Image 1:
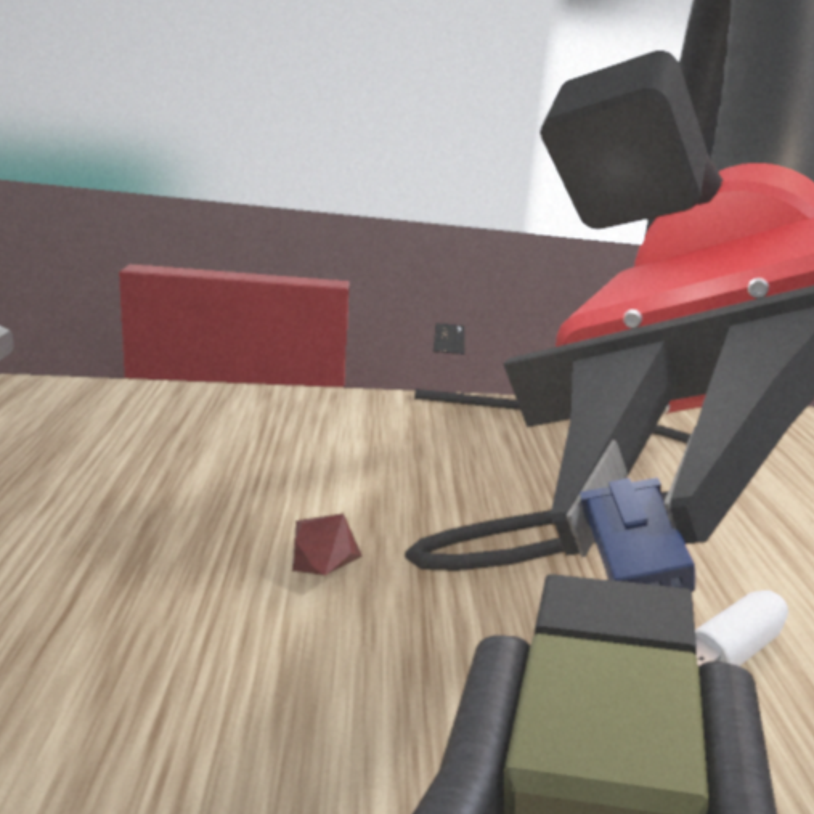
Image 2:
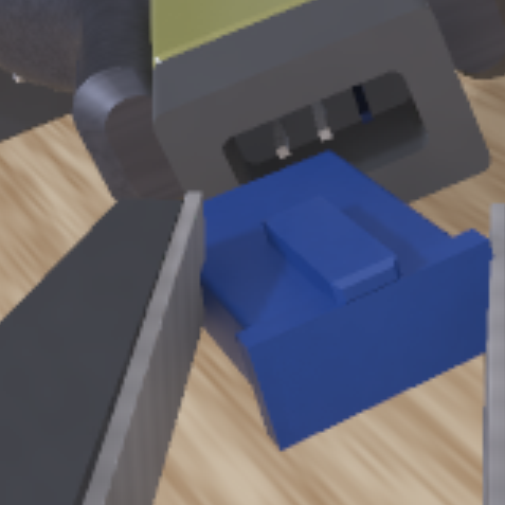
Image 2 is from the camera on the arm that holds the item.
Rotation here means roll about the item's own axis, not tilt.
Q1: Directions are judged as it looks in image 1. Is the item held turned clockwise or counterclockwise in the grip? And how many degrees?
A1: clockwise, 18°
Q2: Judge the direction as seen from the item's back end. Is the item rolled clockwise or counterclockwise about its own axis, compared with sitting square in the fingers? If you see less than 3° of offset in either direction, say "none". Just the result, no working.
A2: counterclockwise
